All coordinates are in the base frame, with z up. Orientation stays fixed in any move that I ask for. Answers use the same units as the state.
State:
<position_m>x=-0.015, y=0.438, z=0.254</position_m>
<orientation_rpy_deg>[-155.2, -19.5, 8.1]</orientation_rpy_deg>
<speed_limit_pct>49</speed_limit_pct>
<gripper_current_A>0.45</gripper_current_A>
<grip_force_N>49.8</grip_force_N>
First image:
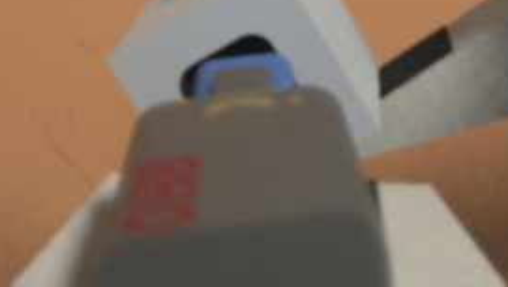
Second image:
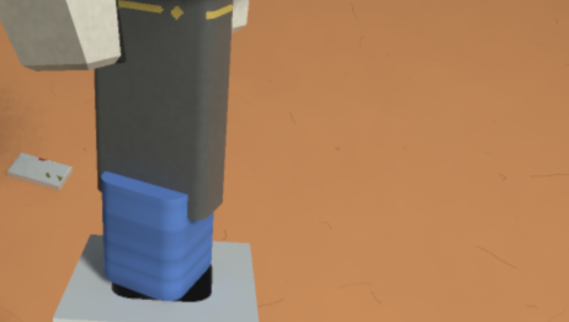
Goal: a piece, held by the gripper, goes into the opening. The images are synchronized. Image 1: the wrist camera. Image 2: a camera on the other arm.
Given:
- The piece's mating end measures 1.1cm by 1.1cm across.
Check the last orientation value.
[-155.2, -19.5, 8.1]
